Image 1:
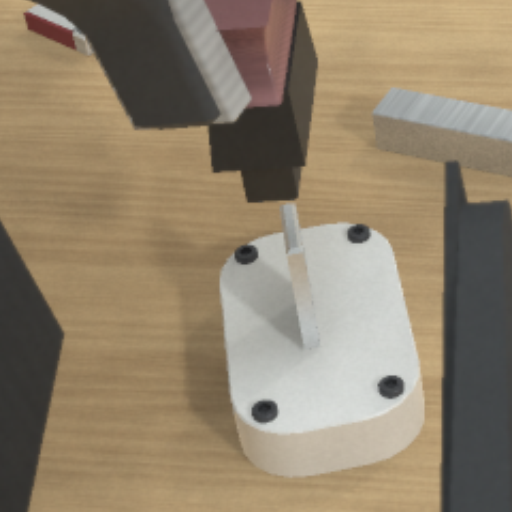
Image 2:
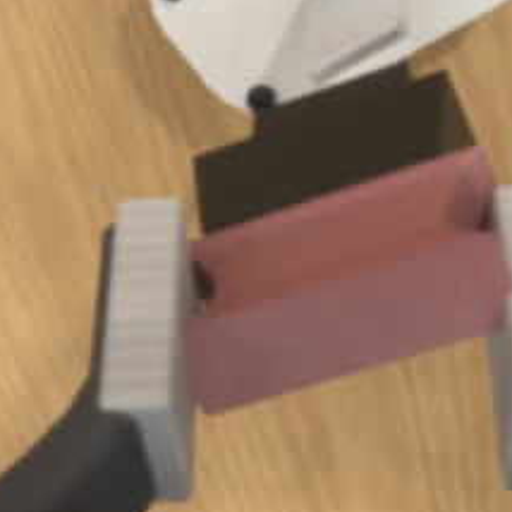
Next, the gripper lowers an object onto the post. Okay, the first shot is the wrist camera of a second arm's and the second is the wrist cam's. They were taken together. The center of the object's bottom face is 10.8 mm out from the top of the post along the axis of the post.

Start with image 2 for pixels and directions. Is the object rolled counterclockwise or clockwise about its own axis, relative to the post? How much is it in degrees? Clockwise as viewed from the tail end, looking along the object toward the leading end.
Clockwise, 10.3°
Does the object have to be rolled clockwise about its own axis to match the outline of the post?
No
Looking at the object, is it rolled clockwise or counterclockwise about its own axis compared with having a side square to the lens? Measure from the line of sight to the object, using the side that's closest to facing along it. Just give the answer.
Counterclockwise
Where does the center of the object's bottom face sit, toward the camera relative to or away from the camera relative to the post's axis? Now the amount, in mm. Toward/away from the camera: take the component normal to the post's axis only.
Away, 2 mm
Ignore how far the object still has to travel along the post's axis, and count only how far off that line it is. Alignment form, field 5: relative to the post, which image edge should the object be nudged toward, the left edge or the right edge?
Right edge
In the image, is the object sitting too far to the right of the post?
No
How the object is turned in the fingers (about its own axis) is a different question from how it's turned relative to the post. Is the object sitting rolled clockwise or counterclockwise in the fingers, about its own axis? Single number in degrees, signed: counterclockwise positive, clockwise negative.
+20.6
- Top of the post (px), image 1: (290, 225)
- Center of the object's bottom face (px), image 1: (277, 166)
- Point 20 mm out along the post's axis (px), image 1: (272, 129)
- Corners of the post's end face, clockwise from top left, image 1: (283, 204), (291, 203), (298, 247), (289, 248)
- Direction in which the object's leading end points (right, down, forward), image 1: [0.08, 0.81, 0.58]
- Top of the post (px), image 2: (356, 55)
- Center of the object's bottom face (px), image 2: (341, 114)
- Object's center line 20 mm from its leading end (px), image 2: (341, 218)
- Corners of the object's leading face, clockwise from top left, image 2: (251, 112), (406, 57), (431, 116), (281, 168)
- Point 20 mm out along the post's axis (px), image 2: (358, 147)
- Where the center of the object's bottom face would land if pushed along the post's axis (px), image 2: (341, 66)
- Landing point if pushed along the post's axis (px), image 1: (286, 217)
